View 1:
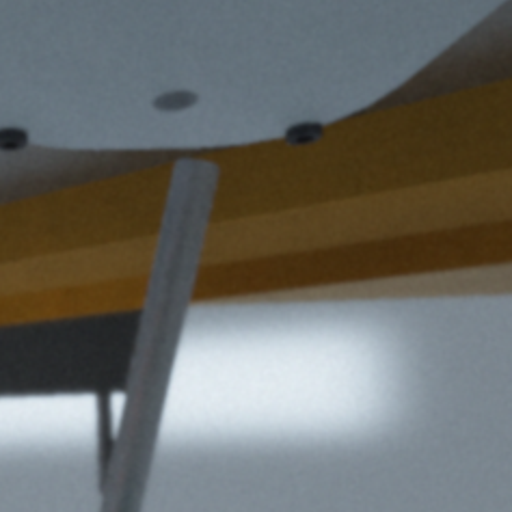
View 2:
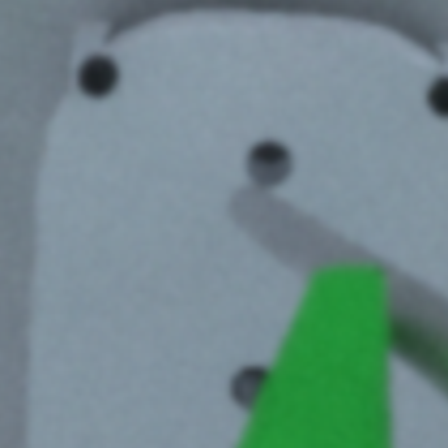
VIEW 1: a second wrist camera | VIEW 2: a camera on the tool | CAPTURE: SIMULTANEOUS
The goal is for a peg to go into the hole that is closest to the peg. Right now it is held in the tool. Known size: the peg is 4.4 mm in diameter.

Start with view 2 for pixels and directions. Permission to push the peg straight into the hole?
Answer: Not yet. Swing the peg's rear end 13 degrees to the left and 11 degrees further from the camera, pivoting on its tip. Shift the peg 1.6 mm to the right and 1.8 mm nearer to the camera. Then guide it straight in.

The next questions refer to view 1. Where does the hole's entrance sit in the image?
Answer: (175, 101)

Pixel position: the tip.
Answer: (198, 163)

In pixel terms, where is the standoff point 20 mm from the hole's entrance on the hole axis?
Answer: (183, 296)

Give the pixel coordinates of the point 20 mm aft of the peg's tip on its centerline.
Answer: (154, 359)

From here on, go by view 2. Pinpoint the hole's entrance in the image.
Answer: (269, 164)

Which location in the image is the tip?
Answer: (251, 207)

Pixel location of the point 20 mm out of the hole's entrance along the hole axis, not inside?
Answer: (268, 241)

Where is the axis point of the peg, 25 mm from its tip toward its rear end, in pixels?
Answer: (323, 257)

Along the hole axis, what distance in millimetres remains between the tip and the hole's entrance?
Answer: 7.1 mm

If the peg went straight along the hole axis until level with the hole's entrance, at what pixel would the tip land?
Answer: (252, 181)

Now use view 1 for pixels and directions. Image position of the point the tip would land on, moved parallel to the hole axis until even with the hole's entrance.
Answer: (195, 92)

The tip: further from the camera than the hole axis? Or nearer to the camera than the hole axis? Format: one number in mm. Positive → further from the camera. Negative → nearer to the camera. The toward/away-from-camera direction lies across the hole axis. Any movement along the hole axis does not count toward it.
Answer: -1.4

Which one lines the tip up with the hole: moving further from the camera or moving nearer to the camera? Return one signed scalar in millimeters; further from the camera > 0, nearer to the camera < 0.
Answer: +1.4
